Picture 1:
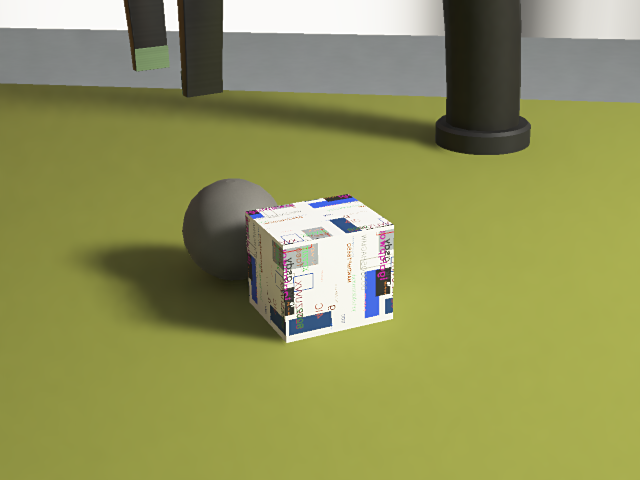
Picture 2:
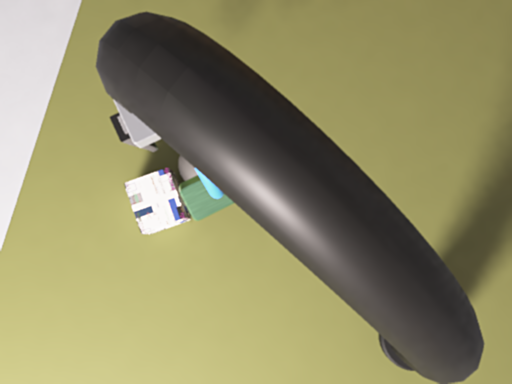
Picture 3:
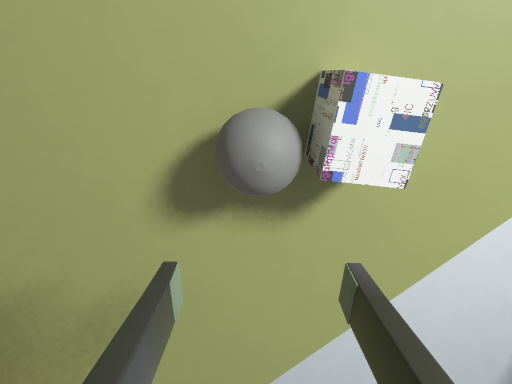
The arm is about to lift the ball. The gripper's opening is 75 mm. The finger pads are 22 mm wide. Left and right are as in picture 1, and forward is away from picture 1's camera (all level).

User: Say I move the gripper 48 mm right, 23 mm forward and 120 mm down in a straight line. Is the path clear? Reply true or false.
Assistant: false
